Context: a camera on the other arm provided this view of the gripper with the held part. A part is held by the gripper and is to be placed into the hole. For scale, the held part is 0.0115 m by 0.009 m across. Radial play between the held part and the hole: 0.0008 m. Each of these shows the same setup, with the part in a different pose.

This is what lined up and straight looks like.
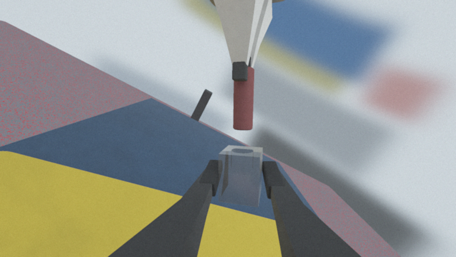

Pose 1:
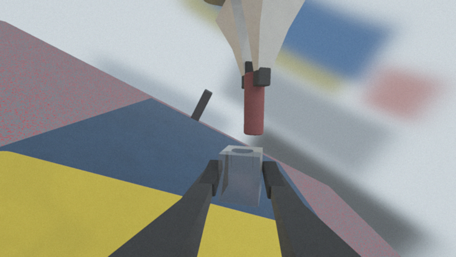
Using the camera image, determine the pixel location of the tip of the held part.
(253, 134)
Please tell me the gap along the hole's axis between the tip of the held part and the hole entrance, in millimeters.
10 mm

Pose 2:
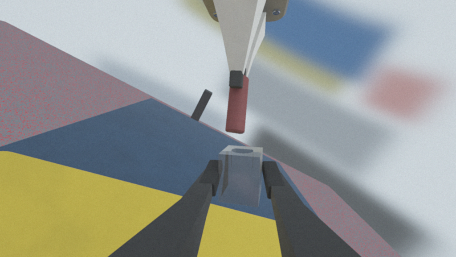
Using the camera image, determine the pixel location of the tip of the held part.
(234, 132)
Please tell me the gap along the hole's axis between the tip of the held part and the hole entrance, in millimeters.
11 mm

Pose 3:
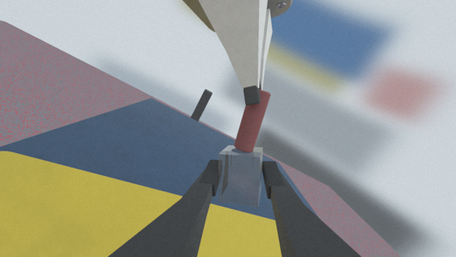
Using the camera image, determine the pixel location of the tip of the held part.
(243, 149)
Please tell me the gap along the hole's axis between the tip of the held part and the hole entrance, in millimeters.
1 mm

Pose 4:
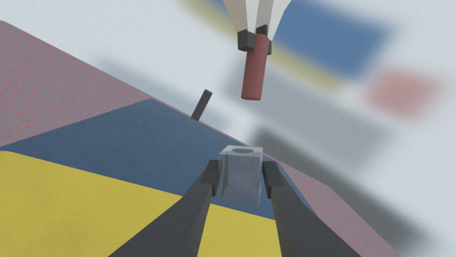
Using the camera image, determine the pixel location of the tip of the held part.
(250, 99)
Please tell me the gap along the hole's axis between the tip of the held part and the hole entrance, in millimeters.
30 mm

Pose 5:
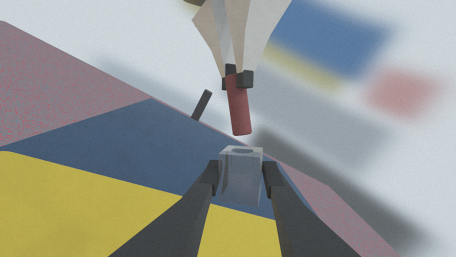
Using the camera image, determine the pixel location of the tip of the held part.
(242, 134)
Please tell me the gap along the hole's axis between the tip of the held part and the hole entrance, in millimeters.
10 mm

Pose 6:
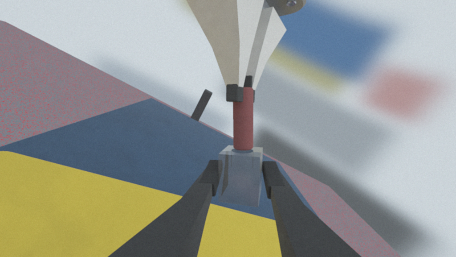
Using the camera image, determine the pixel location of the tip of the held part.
(243, 148)
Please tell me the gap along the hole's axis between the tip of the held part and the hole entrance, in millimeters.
2 mm

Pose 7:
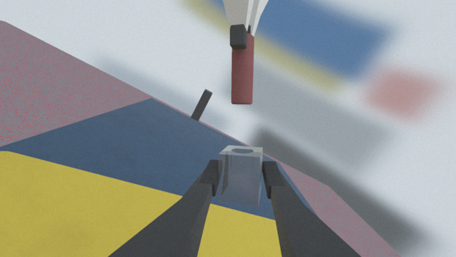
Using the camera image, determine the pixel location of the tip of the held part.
(241, 104)
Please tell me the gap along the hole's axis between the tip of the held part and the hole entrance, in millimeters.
27 mm
